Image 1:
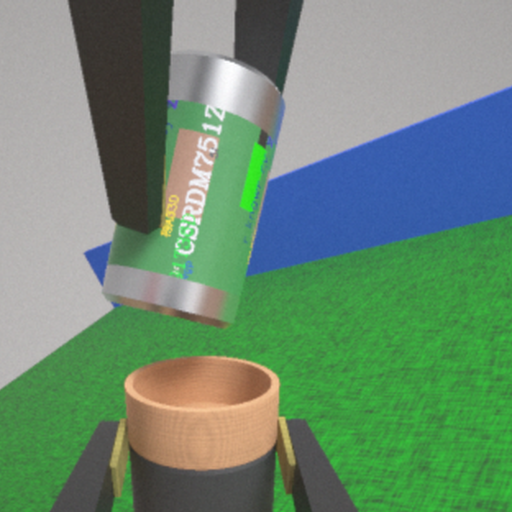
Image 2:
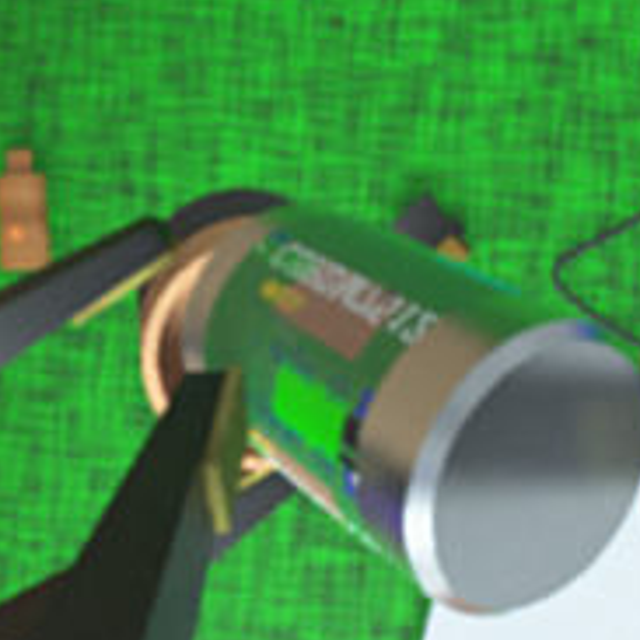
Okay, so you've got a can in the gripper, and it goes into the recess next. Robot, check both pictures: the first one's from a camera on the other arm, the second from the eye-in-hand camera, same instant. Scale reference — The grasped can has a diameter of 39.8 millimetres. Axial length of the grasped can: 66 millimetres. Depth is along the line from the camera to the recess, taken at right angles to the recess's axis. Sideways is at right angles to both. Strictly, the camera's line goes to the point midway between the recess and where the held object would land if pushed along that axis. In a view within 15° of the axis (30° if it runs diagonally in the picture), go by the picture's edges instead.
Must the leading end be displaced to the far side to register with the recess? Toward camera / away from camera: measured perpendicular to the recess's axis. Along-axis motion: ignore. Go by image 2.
Yes
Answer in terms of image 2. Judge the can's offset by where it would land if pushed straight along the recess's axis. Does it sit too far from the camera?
No.
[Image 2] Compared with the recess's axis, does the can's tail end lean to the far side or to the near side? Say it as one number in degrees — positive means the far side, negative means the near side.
10.9
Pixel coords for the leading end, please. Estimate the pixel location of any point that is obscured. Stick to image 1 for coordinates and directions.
(167, 315)
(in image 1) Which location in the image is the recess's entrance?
(202, 380)
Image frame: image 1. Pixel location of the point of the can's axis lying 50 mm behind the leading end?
(205, 143)
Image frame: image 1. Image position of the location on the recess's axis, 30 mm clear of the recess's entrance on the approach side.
(201, 278)
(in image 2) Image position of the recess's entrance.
(270, 356)
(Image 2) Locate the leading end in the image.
(288, 316)
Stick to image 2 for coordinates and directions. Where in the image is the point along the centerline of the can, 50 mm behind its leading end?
(471, 431)
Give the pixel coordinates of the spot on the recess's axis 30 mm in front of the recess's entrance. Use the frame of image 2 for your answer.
(296, 417)
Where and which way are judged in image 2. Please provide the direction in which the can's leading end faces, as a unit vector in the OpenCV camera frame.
[-0.59, -0.30, 0.75]
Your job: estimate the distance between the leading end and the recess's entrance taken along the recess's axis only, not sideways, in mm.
18 mm
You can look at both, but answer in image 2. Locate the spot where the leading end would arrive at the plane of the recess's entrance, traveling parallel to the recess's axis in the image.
(273, 288)
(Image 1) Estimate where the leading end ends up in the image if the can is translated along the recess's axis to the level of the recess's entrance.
(169, 371)
